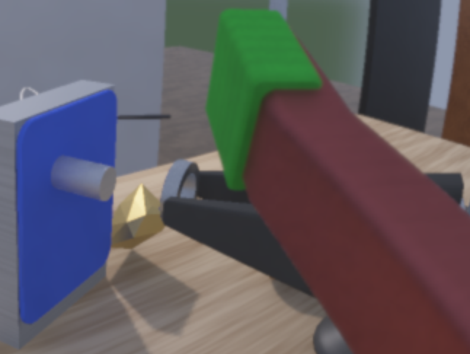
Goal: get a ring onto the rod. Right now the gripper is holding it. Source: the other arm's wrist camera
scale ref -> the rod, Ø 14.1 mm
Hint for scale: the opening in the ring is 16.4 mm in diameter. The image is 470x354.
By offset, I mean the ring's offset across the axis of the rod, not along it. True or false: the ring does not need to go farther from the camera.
False
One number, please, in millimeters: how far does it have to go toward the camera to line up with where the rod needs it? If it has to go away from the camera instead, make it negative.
-4 mm
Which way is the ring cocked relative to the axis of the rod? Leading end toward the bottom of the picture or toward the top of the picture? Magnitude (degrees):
0°
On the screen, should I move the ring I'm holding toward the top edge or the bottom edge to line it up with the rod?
bottom
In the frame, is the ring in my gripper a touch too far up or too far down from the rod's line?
up
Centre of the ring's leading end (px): [173, 191]
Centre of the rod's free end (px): [108, 184]
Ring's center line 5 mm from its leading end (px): [185, 194]
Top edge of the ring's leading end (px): [180, 159]
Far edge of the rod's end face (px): [115, 185]
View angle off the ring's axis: 71°
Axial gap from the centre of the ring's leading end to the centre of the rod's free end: 28 mm
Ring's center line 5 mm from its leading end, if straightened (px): [185, 194]
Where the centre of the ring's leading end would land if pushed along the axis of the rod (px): [106, 175]
